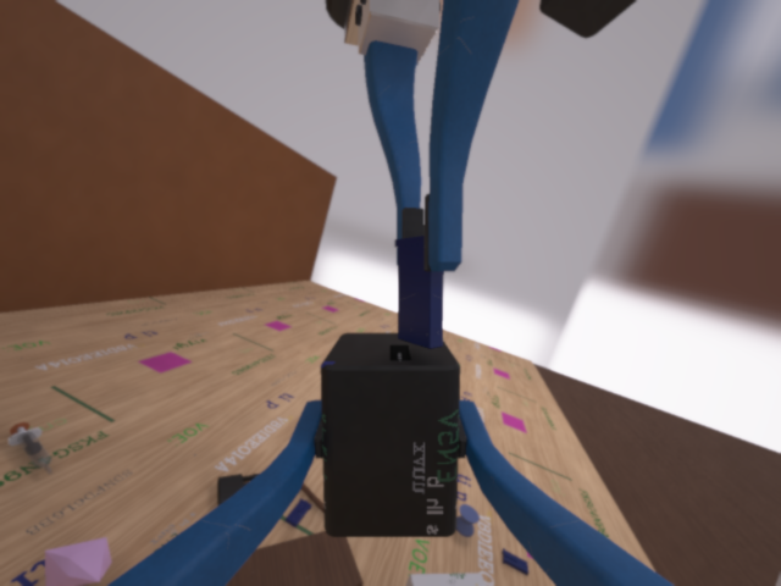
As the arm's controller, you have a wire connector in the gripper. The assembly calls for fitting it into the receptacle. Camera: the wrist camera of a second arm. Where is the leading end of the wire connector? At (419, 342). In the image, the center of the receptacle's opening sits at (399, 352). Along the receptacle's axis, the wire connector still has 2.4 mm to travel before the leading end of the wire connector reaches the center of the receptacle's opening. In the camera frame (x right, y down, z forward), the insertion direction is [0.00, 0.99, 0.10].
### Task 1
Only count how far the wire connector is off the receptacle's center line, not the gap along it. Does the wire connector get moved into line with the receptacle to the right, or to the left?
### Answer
left
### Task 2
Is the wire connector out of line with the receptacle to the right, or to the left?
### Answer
right
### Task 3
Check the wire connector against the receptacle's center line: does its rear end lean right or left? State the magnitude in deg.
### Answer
0°
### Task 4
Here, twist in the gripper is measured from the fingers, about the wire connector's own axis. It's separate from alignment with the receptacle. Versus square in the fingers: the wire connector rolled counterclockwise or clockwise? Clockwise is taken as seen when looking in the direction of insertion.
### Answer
Counterclockwise
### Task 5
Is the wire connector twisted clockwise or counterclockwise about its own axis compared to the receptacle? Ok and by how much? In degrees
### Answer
35° counterclockwise
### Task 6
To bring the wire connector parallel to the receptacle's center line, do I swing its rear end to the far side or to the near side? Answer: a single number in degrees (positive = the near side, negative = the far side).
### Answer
2
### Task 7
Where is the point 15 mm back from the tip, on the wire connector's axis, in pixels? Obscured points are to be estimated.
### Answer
(419, 283)
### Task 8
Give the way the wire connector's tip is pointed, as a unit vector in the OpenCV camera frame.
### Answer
[0.00, 1.00, 0.07]
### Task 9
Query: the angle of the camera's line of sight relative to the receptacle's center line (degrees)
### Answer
73
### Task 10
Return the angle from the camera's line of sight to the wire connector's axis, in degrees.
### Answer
77
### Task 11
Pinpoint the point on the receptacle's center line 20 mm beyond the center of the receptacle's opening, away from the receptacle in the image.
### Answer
(400, 273)
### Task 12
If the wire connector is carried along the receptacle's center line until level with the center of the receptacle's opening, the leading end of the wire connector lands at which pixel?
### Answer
(419, 352)
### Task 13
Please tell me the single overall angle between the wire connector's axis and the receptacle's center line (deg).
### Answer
2
